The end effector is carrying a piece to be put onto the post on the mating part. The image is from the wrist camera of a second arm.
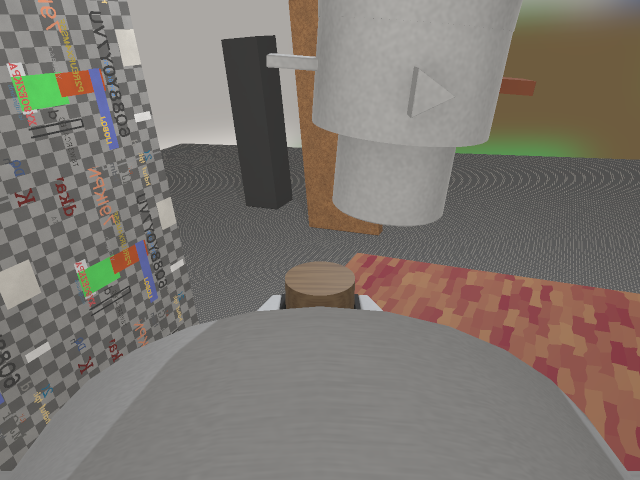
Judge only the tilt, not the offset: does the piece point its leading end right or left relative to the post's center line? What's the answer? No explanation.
left
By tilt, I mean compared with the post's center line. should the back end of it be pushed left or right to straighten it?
left
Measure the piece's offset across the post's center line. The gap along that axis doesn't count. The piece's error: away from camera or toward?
Toward the camera.
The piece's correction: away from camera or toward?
Away from the camera.
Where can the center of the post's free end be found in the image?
(320, 277)
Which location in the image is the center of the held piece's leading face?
(386, 205)
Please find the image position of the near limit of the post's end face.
(317, 295)
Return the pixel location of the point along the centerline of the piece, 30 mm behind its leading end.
(410, 39)
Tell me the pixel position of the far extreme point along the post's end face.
(322, 261)
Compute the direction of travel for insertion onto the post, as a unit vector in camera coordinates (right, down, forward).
[0.00, 0.91, 0.41]
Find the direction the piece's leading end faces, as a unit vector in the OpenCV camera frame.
[-0.07, 0.91, 0.41]
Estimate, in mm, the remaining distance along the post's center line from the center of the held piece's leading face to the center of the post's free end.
19 mm
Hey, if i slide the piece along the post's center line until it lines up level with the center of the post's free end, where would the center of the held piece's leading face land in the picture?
(381, 290)
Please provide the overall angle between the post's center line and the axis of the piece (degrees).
4.3°
